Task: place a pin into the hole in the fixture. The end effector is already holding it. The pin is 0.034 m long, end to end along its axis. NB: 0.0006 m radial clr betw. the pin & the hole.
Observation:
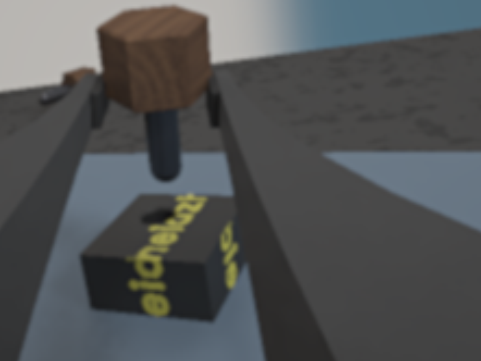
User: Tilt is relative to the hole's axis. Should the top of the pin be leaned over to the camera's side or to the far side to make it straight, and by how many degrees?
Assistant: To the far side, 10 degrees.
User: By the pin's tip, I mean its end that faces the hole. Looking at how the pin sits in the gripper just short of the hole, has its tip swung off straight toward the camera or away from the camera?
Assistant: Its tip has swung 10° away from the camera.
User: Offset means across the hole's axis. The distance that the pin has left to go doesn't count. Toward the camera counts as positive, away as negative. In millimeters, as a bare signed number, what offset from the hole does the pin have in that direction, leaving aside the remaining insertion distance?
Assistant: 10.3
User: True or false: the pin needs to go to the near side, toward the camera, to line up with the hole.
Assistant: False
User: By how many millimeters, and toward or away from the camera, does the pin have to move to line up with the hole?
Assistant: 10.3 mm away from the camera.
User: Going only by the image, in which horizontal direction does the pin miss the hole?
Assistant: Rightward
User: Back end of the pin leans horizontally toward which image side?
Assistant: Right
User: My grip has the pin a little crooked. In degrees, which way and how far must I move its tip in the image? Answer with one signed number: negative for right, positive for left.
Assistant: -3°
